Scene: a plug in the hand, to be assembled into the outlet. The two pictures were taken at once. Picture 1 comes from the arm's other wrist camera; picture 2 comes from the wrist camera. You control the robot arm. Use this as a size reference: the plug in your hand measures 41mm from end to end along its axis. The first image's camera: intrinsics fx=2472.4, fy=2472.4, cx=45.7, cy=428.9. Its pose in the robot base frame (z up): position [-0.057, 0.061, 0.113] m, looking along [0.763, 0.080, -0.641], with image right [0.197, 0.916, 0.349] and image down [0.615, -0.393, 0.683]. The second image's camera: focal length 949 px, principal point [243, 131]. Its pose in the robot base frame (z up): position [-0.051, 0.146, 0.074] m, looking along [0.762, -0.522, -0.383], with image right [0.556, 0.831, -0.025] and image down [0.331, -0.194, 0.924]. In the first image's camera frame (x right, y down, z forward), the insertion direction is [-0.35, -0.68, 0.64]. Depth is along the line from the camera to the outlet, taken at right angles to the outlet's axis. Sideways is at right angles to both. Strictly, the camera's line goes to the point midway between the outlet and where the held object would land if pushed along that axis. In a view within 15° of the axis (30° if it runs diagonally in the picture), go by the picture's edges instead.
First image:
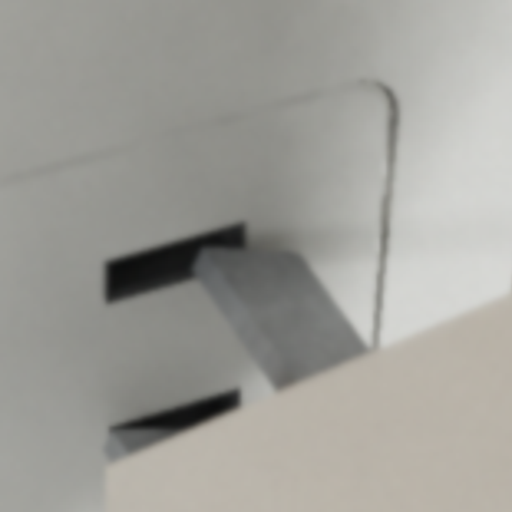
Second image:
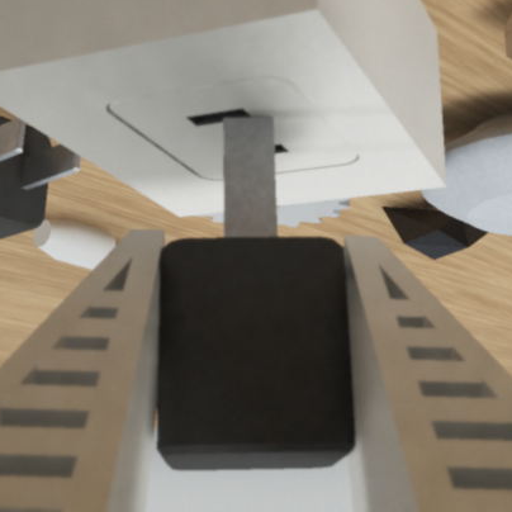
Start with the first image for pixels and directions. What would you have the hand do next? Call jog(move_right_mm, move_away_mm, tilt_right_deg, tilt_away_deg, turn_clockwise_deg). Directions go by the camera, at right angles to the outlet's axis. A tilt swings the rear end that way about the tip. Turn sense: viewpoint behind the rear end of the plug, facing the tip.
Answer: jog(-1.0, -0.4, -3, -1, -25)

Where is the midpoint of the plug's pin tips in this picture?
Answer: [196, 348]

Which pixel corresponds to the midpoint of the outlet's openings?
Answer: [175, 347]

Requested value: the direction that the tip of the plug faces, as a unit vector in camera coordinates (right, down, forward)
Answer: [-0.39, -0.67, 0.63]

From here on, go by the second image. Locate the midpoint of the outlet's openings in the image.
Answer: [239, 135]

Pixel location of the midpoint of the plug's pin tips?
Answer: [247, 137]

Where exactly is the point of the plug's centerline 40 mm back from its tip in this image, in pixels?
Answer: [254, 456]

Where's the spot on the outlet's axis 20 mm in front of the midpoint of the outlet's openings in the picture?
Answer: [235, 284]

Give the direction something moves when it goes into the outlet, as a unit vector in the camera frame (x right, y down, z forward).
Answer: [0.03, -0.92, 0.38]

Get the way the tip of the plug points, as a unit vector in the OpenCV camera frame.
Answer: [-0.02, -0.92, 0.40]

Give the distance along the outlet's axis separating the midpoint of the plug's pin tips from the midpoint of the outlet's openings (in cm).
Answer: 0.0 cm

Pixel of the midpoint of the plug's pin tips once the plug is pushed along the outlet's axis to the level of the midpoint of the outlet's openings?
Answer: [247, 134]

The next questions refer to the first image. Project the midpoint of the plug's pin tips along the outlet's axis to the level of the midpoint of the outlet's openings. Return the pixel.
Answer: [193, 343]
